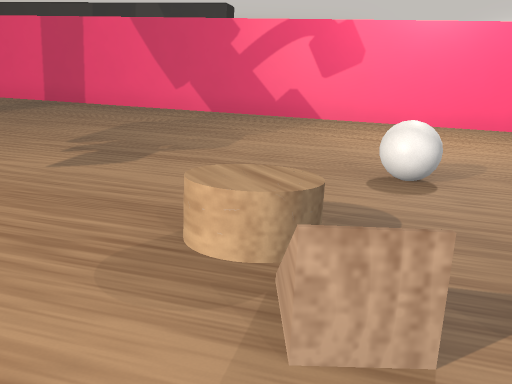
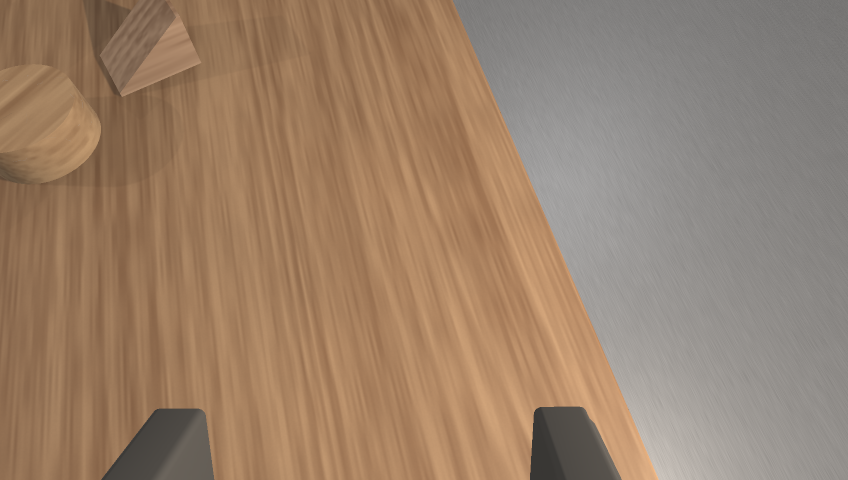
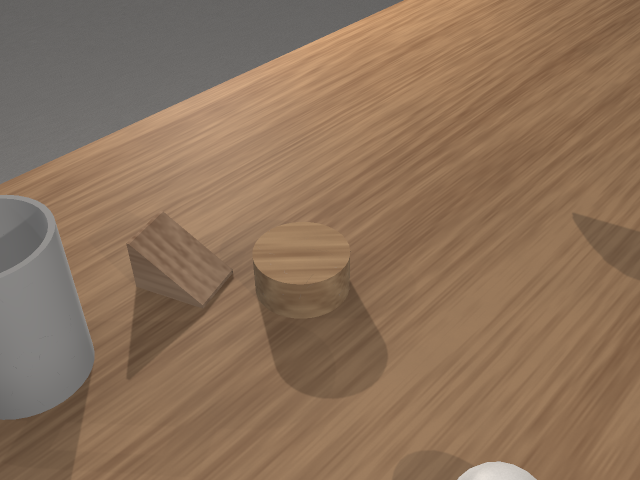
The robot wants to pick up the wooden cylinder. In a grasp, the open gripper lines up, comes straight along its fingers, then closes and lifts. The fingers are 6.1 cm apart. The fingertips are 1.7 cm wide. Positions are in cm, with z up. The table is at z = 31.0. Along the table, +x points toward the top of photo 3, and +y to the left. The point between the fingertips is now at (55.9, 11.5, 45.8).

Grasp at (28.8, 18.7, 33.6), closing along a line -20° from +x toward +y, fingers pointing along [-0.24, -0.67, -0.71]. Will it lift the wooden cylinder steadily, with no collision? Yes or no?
No
